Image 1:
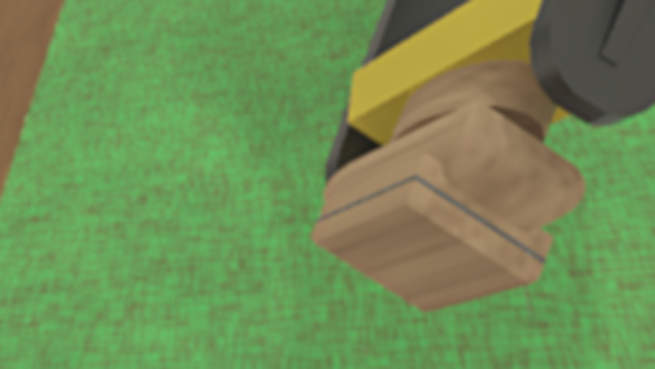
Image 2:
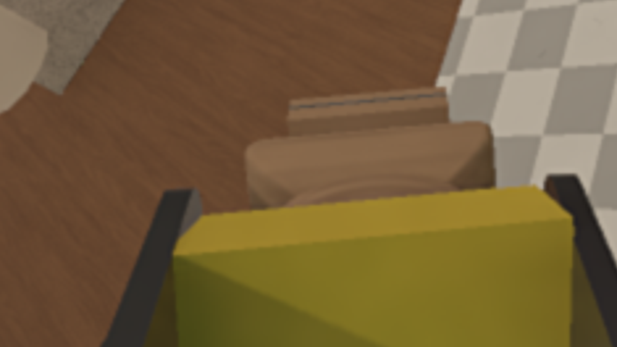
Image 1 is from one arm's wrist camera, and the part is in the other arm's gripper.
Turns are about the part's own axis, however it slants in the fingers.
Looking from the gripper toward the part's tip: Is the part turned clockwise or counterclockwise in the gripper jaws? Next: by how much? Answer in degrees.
counterclockwise, 3°

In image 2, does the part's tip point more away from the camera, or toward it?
away

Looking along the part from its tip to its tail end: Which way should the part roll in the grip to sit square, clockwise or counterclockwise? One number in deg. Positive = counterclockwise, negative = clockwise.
+3

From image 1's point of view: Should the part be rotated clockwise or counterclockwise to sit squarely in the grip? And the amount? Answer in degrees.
counterclockwise, 3°
